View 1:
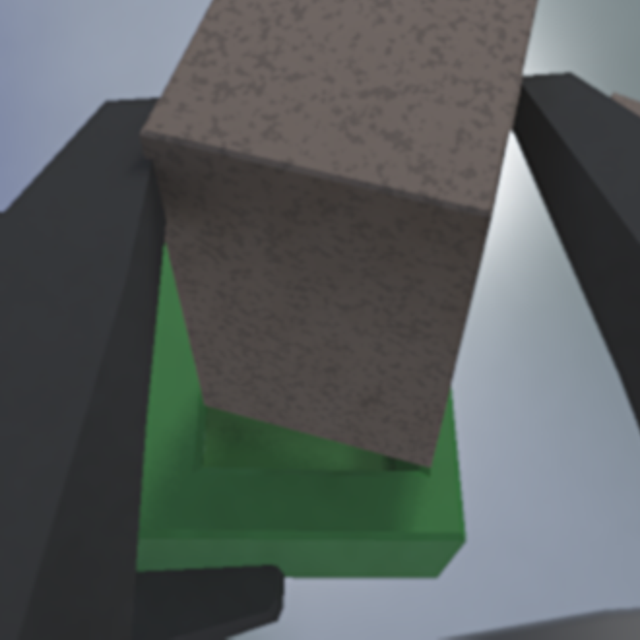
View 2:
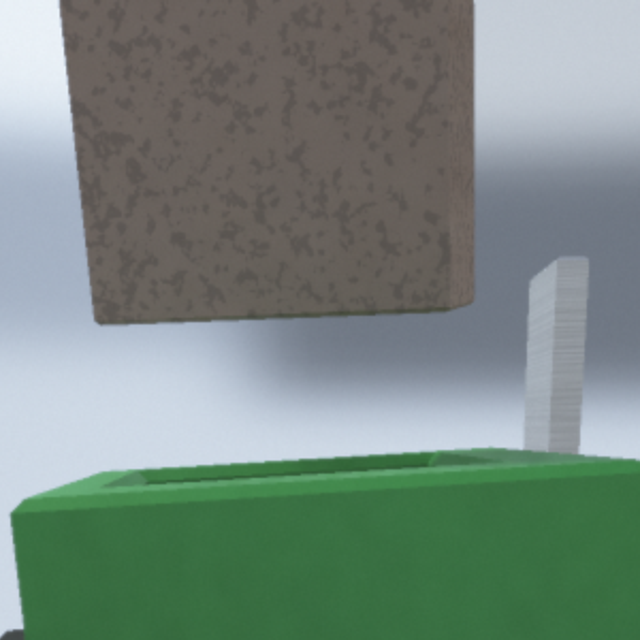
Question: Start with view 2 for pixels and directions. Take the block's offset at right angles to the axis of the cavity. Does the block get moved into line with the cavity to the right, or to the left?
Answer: left

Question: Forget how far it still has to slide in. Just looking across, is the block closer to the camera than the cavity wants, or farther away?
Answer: farther away

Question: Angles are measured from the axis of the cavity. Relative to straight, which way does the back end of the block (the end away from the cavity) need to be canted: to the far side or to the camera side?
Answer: Far side
